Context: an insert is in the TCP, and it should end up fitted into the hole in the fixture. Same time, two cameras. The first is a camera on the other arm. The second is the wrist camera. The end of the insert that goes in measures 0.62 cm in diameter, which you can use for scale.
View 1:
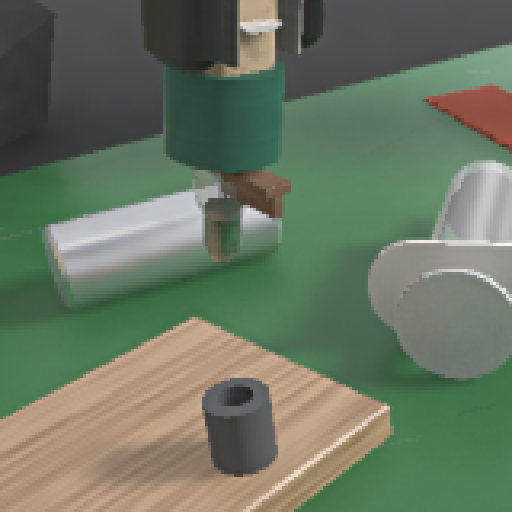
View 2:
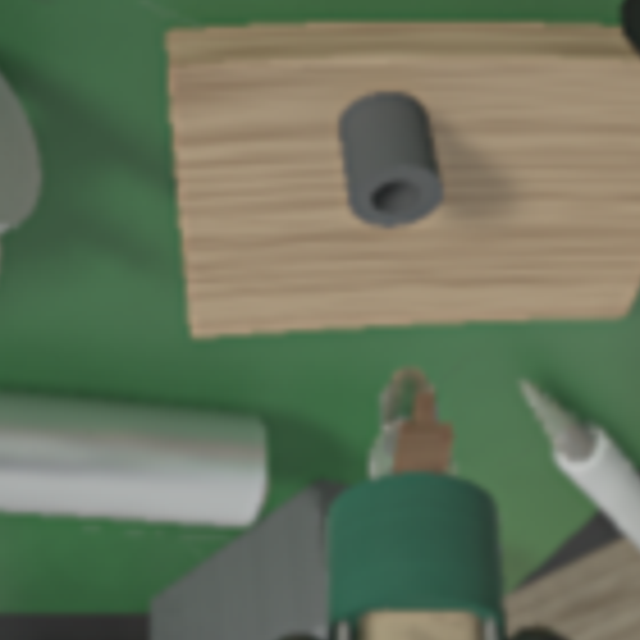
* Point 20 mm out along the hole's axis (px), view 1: (218, 300)
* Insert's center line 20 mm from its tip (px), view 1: (223, 145)
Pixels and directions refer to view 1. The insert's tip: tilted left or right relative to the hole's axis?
Left
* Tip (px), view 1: (222, 258)
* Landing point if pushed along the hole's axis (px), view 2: (381, 196)
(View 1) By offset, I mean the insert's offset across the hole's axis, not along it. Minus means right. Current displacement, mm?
-1.7 mm
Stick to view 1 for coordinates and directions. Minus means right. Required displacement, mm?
1.7 mm
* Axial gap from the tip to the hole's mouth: 27.3 mm
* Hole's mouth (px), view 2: (396, 197)
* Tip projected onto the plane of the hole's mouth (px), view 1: (244, 391)
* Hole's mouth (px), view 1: (235, 396)
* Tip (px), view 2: (409, 376)
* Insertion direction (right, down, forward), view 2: [-0.12, -0.93, 0.35]
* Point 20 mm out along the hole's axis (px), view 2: (416, 324)
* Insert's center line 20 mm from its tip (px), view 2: (413, 525)
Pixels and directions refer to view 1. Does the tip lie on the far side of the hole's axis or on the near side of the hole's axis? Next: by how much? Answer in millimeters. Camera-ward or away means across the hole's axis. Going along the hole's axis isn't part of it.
Far side, 0.9 mm
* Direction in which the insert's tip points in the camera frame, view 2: [-0.02, -0.89, 0.46]
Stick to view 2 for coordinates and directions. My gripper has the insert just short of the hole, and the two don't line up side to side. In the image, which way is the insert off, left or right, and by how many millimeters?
Left, 1.8 mm
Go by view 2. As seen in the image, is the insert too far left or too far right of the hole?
Too far left
